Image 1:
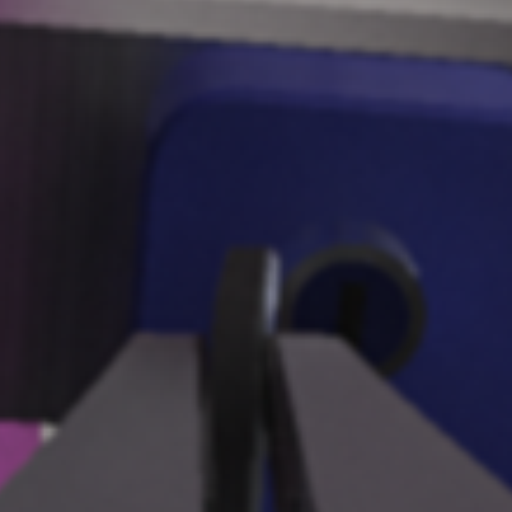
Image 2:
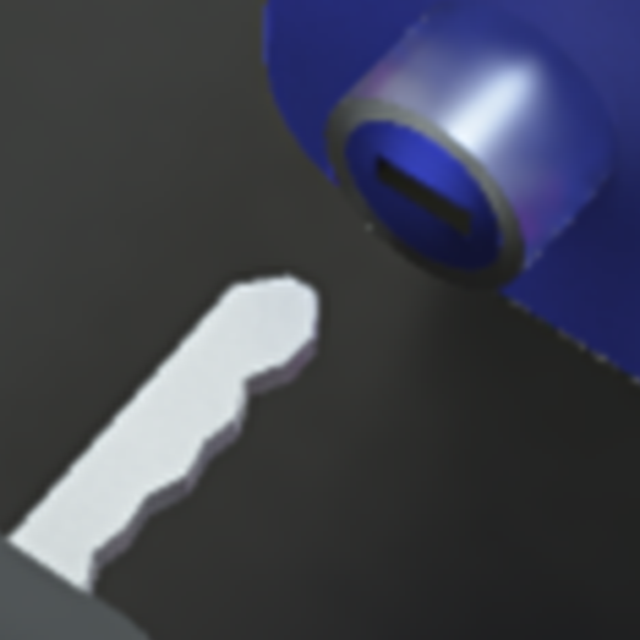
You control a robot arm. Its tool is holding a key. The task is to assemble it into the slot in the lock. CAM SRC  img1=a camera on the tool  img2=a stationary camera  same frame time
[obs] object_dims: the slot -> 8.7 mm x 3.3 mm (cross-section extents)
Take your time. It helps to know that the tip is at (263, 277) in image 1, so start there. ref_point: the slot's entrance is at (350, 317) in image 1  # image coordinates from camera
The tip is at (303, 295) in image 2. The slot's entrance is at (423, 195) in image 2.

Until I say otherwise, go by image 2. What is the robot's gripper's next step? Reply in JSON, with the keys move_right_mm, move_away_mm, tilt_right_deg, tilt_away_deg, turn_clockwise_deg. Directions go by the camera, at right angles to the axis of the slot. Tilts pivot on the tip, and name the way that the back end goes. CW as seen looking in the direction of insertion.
{"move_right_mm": 1.4, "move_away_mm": -12.6, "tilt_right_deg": -2, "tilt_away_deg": -5, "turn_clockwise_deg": 4}
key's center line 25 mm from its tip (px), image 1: (250, 344)
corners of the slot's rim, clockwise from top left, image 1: (340, 281), (368, 283), (359, 352), (332, 350)
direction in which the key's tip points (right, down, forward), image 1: [0.12, -0.25, 0.96]
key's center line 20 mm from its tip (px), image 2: (140, 481)
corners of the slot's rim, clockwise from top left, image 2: (376, 151), (472, 212), (469, 238), (374, 177)
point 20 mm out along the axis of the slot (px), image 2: (258, 369)
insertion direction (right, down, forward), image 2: [0.65, -0.60, 0.47]
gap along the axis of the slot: 0.0062 m
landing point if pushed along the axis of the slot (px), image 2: (352, 243)
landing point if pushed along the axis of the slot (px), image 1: (260, 262)
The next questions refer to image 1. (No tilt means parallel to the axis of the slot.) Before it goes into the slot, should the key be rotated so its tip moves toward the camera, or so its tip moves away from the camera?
It should be rotated so its tip moves toward the camera.
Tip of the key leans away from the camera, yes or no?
Yes
